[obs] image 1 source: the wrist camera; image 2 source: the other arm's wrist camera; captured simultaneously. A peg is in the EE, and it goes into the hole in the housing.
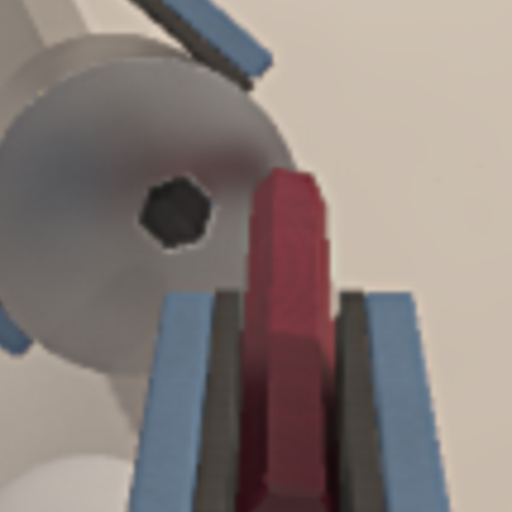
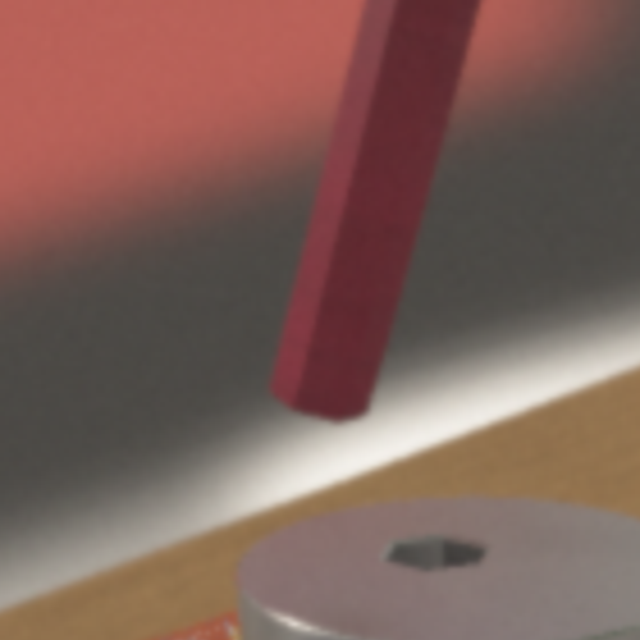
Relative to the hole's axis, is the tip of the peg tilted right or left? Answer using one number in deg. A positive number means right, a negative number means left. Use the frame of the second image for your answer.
-16

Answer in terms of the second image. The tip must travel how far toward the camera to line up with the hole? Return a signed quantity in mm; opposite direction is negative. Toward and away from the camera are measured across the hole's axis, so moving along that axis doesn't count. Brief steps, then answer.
The second image: tip at (317, 408), hole at (435, 551)
The first image: tip at (289, 198), hole at (176, 214)
Let g be the gap along the axis, d the offset away from the second image's camera, and s the offset to the right in the second image
s ≈ -9.9 mm
In the second image it looks 12.6 mm out along the axis: 0.95 g + 0.31 d + 0.01 s = 12.6
In the first image it looks 6.1 mm out along the axis: 0.25 g + 0.92 d + 0.3 s = 6.1
Solving: g = 11.1 mm, d = 6.8 mm
=> 6.8

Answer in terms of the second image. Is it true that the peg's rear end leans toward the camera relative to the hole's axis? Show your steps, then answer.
If it were straight, the peg would be seen about 78° from end-on
It's seen about 75° from end-on
Its rear end leans 78 - 75 = 3° toward the camera, so its tip points away from the camera
=> Yes

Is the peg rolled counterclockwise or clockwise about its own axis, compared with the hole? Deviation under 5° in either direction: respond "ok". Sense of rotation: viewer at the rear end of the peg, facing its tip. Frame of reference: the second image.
Clockwise

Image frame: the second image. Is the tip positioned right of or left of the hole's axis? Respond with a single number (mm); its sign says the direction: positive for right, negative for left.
-9.9
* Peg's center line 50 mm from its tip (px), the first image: (288, 423)
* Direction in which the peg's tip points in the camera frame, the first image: [-0.02, -0.38, 0.92]
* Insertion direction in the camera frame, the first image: [-0.24, -0.19, 0.95]
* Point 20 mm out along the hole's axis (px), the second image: (433, 316)
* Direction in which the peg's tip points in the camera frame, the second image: [-0.28, 0.88, 0.38]
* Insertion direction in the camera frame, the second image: [0.01, 0.93, 0.37]
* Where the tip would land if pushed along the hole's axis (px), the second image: (322, 530)
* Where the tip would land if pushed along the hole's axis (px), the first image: (269, 181)

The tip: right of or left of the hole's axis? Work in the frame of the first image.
Right

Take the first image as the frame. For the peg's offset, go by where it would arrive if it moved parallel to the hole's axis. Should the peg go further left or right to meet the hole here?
left

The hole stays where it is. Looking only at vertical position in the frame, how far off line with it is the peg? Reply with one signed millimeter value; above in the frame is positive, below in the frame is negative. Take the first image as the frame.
+3.6 mm

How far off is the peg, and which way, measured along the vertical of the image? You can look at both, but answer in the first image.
3.6 mm toward the top
